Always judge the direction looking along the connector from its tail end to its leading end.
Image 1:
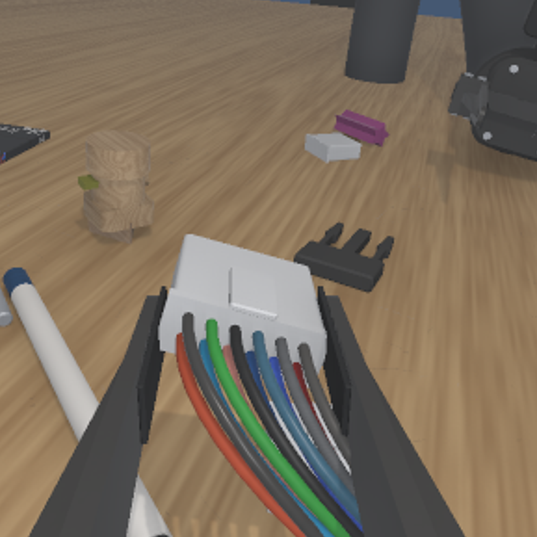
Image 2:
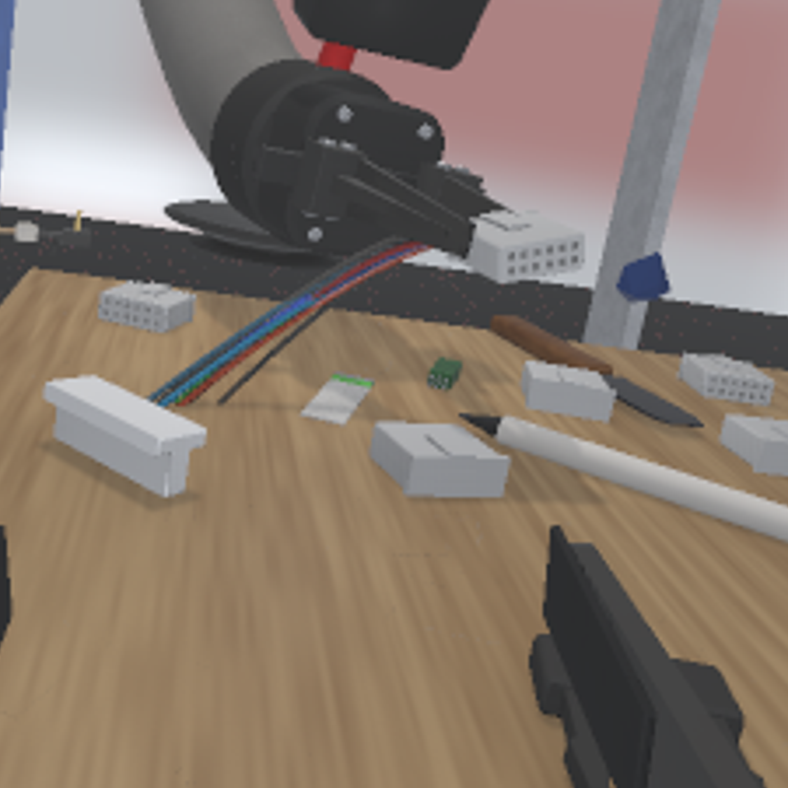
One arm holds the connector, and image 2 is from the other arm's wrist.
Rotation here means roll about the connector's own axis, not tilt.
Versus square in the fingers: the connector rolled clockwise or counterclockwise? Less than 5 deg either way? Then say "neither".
clockwise
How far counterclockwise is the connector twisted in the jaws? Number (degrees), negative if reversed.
-17
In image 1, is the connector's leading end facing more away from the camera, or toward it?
away
